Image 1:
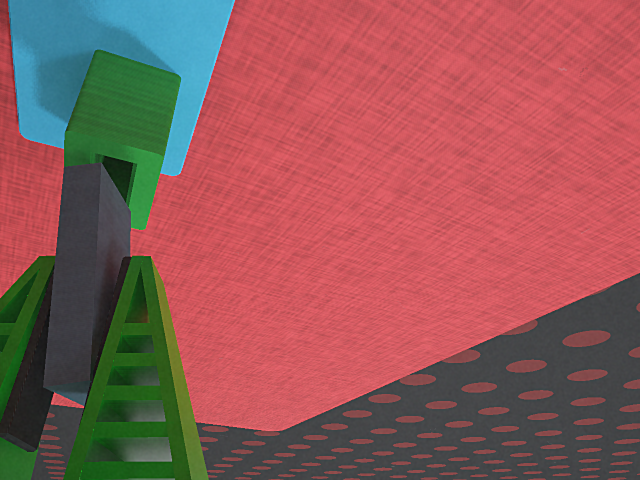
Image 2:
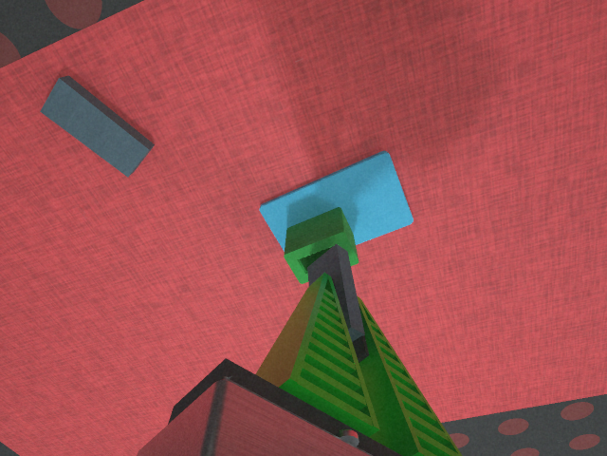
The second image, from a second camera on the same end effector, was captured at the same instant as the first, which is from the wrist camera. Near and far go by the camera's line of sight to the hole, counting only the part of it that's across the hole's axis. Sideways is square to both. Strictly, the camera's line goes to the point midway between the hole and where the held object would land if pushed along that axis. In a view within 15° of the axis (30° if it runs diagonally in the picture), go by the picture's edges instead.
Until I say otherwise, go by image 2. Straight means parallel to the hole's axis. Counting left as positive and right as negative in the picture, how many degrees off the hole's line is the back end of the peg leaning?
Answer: -3°
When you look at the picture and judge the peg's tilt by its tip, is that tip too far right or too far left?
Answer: The tip is too far left.
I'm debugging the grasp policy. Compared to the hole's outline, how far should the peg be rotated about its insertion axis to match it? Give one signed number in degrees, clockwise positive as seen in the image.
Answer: 23°
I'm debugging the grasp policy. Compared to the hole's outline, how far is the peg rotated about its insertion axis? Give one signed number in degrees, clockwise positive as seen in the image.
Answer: -23°
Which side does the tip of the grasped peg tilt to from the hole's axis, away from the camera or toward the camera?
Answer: Toward
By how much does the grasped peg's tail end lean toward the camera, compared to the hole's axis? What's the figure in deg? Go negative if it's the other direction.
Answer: -10
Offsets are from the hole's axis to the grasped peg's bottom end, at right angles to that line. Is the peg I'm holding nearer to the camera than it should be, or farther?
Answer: It's nearer than it should be.
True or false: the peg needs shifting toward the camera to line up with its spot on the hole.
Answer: False
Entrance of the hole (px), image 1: (110, 186)
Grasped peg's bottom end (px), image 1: (100, 190)
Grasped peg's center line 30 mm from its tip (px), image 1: (93, 326)
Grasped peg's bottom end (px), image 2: (327, 259)
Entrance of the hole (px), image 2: (321, 259)
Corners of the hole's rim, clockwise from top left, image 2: (299, 260), (337, 245), (343, 258), (306, 272)
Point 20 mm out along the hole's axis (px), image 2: (322, 287)
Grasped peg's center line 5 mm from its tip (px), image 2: (328, 267)
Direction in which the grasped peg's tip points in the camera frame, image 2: [-0.04, -0.65, 0.76]
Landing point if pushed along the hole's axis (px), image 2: (326, 254)
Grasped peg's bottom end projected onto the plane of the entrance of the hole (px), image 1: (104, 176)
